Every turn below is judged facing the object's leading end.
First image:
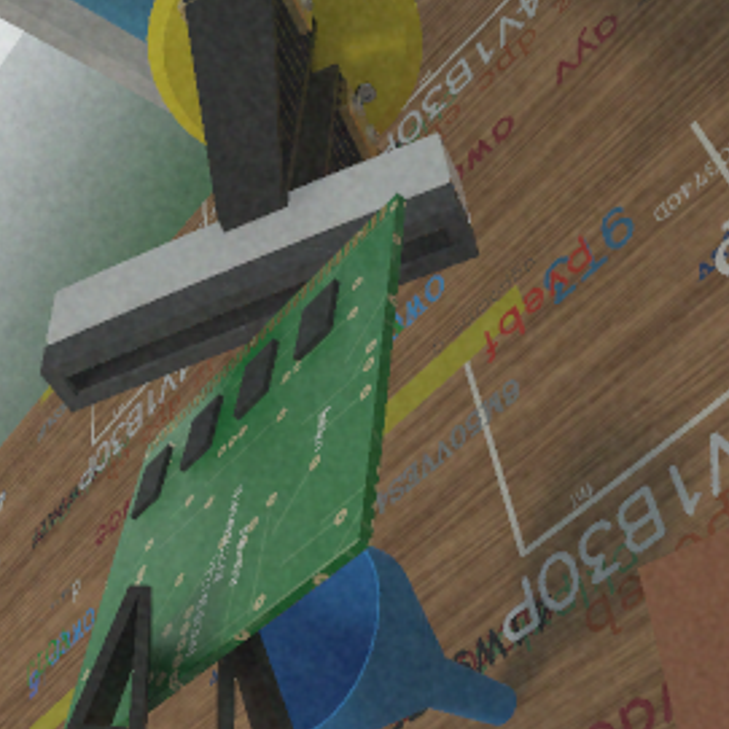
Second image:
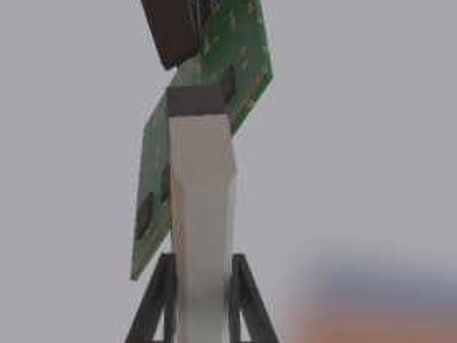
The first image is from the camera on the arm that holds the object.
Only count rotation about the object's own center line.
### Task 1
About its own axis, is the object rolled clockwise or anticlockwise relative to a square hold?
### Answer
anticlockwise
